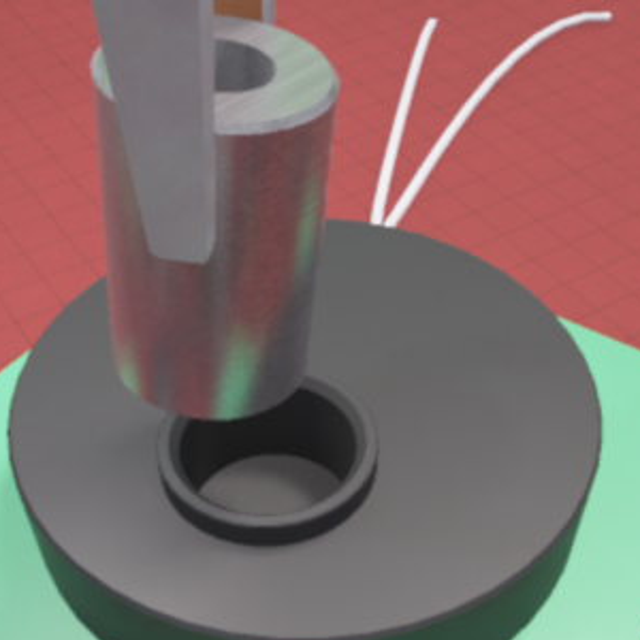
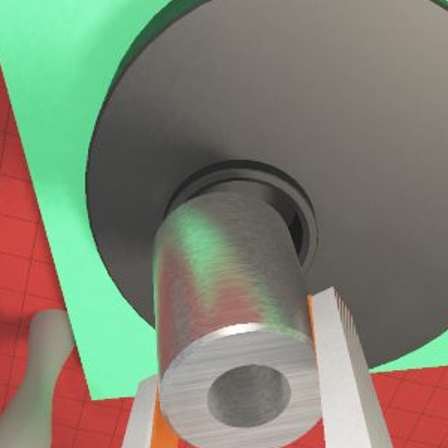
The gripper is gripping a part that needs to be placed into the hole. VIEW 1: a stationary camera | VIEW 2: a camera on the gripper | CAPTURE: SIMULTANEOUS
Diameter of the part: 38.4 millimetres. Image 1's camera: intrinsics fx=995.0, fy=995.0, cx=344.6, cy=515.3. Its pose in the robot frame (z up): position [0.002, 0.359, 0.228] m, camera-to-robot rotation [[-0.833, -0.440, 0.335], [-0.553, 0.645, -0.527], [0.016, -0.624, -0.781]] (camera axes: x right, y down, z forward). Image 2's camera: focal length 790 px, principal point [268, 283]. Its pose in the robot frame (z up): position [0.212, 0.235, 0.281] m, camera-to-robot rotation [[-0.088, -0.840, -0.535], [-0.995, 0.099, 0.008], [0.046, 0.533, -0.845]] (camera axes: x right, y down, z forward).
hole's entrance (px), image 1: [267, 438]
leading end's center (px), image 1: [211, 352]
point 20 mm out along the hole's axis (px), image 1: [263, 370]
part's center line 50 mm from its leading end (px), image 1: [216, 109]
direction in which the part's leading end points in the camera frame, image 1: [-0.12, 0.66, 0.75]
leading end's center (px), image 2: [222, 253]
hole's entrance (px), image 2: [240, 241]
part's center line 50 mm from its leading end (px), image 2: [245, 374]
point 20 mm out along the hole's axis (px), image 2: [241, 275]
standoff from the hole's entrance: 22.9 mm
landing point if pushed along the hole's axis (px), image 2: [223, 215]
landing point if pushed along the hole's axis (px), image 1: [221, 432]

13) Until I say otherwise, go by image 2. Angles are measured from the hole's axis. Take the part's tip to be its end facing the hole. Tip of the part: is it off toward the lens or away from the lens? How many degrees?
Toward the lens, 2.7°

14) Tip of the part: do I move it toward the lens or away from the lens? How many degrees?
Away from the lens, 2.7°

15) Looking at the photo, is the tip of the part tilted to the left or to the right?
To the left.

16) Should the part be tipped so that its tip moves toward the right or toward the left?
Its tip should move toward the right.

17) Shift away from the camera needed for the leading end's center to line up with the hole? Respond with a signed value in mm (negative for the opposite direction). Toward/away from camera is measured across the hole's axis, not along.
+9.0

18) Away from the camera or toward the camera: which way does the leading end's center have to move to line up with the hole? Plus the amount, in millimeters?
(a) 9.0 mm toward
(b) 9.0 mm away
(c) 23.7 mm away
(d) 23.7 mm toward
b
